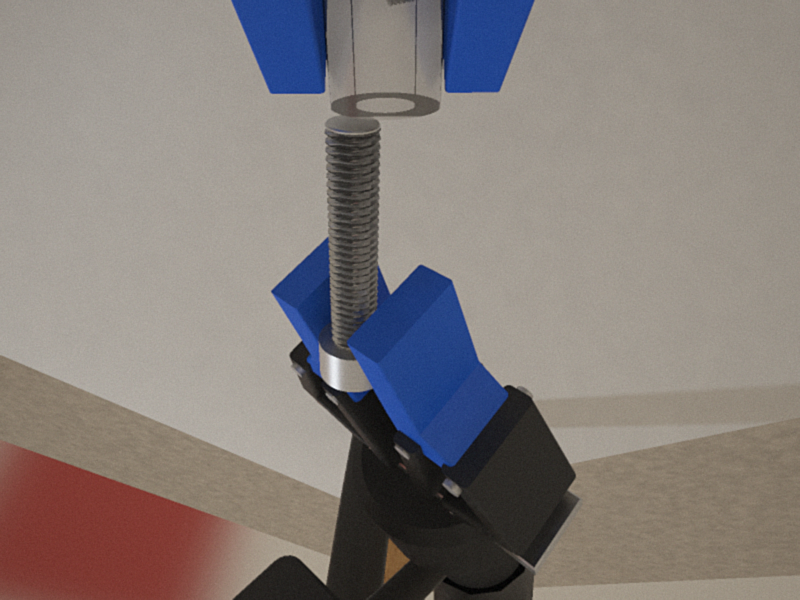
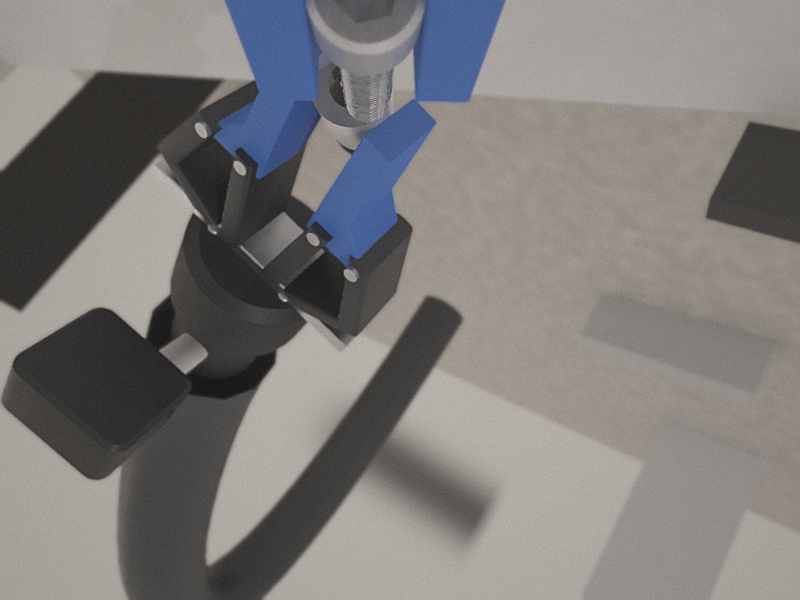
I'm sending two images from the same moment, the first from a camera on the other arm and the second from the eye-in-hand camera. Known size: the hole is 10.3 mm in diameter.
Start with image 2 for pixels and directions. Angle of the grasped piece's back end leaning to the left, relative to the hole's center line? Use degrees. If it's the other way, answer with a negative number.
-3
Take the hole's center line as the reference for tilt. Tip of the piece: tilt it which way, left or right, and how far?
3° to the right
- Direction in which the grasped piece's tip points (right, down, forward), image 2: [-0.06, -0.10, 0.99]
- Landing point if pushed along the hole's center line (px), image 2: (367, 103)
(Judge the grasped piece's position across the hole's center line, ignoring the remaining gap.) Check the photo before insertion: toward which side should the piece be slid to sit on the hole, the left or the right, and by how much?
The left, 3.8 mm
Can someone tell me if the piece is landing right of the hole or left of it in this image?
It's landing right of it.
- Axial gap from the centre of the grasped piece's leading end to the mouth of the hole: 2.8 mm
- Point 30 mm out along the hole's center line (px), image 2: (335, 38)
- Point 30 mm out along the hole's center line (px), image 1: (387, 260)
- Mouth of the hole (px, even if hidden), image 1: (385, 104)
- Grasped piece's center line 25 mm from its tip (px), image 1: (353, 249)
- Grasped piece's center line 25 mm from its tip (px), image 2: (366, 66)
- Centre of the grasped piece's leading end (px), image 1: (352, 122)
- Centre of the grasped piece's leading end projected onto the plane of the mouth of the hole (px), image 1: (351, 105)
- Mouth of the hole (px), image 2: (350, 84)
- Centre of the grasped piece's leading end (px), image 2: (366, 100)
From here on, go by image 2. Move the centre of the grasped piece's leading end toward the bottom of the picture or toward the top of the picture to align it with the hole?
Up
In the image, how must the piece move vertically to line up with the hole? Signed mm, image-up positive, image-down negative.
+4.2 mm
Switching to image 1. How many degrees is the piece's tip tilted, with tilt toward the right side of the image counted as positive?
2°
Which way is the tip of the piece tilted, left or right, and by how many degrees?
Right, 2 degrees
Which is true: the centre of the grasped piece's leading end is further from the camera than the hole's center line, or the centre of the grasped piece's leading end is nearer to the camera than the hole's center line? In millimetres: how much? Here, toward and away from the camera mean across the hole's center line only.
0.2 mm nearer
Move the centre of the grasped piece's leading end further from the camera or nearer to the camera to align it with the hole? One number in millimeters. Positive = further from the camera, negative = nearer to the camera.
0.2
